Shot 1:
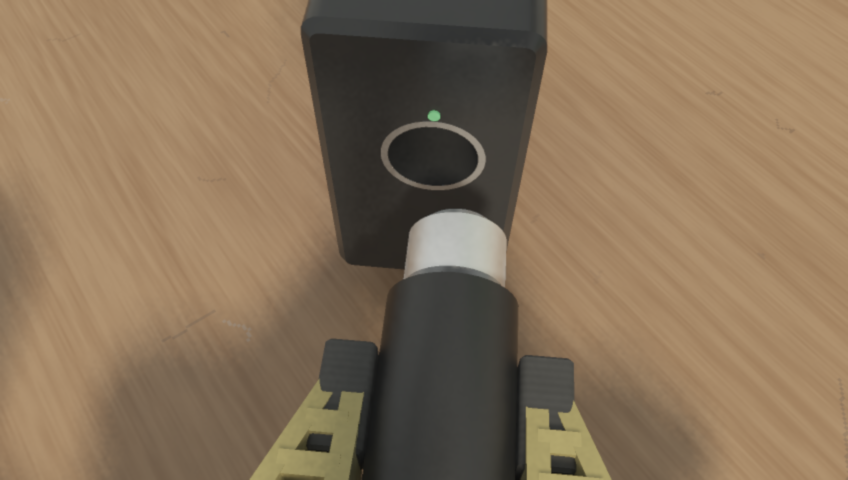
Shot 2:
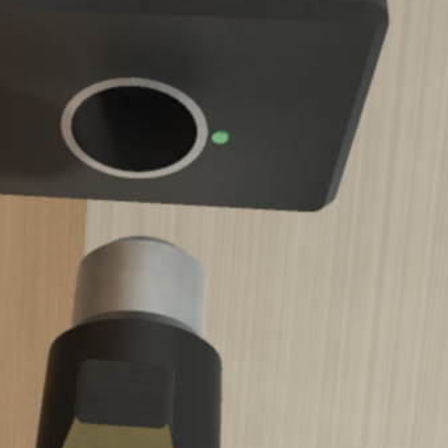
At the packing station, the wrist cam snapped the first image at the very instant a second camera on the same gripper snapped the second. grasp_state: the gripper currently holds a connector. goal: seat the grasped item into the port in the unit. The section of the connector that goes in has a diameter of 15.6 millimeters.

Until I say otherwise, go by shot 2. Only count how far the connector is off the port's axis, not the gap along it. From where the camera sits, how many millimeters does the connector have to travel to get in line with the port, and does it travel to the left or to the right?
3 mm, to the left
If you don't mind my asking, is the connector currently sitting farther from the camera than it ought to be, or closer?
farther
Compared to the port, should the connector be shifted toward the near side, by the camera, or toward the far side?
Toward the near side, 5 mm.
